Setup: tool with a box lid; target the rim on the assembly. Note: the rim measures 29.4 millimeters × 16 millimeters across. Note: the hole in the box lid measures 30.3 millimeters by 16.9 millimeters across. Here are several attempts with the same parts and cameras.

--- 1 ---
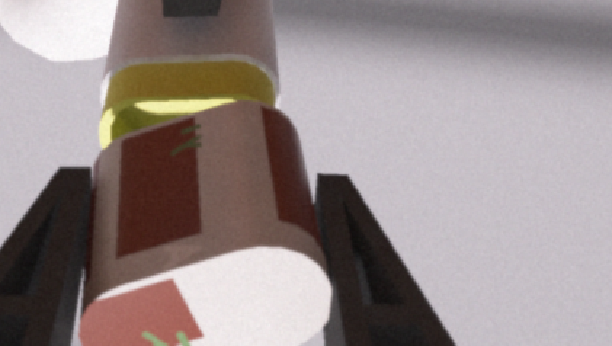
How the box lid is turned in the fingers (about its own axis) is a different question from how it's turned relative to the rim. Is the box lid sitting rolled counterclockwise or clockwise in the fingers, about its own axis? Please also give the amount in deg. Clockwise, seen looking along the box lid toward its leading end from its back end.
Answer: 21° counterclockwise
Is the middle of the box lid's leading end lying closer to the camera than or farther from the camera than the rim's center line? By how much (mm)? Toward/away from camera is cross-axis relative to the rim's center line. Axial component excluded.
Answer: 2.7 mm closer
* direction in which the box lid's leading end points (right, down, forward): [-0.07, -0.50, 0.86]

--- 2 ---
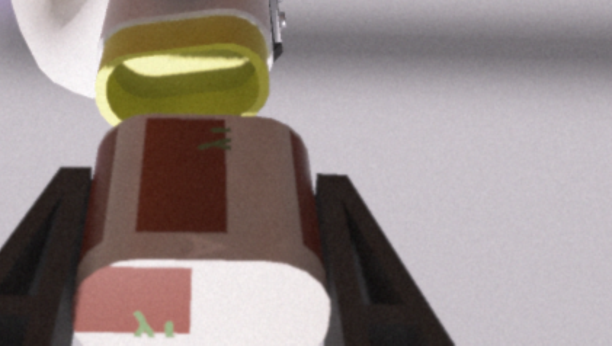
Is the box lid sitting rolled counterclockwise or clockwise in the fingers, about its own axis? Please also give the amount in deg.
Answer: 0°
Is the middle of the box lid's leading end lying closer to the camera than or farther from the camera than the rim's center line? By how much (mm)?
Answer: 3.3 mm farther
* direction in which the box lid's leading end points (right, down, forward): [-0.02, -0.49, 0.87]

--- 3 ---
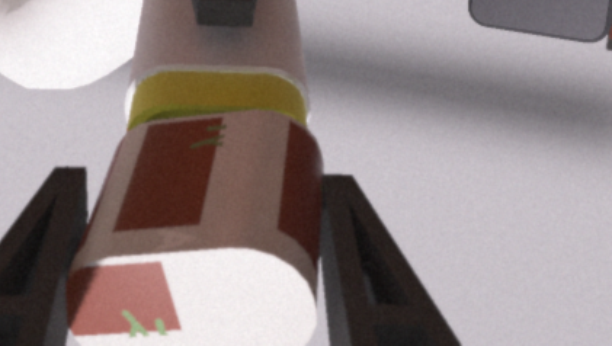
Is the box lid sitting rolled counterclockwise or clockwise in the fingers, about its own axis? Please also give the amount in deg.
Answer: 14° counterclockwise
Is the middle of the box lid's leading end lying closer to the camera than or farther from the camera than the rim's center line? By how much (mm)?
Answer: 0.0 mm
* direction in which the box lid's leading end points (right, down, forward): [0.11, -0.45, 0.88]

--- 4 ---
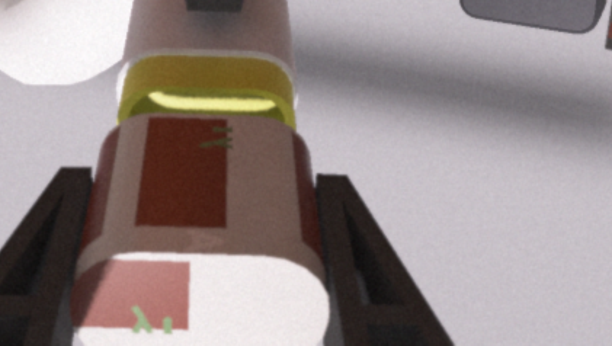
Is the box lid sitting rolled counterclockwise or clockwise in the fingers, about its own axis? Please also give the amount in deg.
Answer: 0°
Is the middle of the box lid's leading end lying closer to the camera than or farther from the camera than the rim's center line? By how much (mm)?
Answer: 0.4 mm farther
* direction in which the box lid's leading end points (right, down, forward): [0.00, -0.46, 0.89]

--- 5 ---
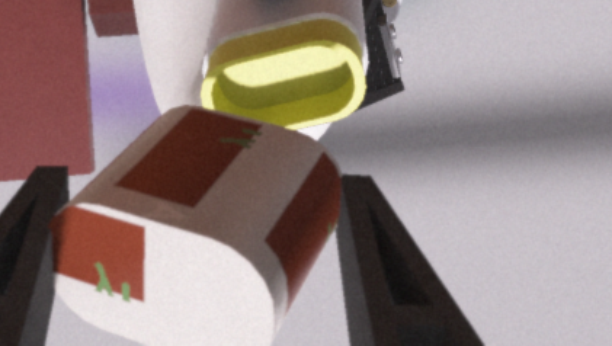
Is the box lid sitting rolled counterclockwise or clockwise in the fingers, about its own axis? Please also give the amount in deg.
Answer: 0°
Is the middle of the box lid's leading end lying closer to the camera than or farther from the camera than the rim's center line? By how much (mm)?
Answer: 1.9 mm farther
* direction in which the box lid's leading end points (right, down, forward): [0.39, -0.32, 0.86]

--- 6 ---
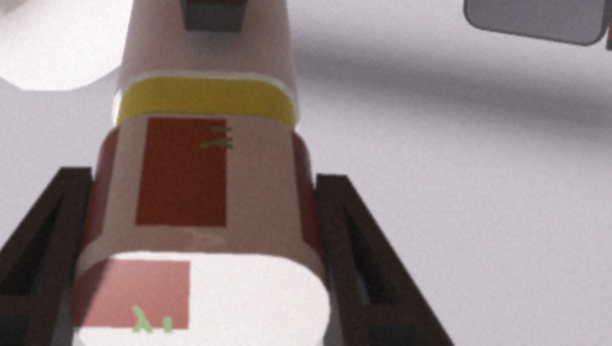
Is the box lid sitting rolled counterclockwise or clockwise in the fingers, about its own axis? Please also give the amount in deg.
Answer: 0°
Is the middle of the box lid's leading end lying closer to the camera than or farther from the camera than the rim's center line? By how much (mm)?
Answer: 0.0 mm
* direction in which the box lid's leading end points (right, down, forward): [-0.01, -0.46, 0.89]
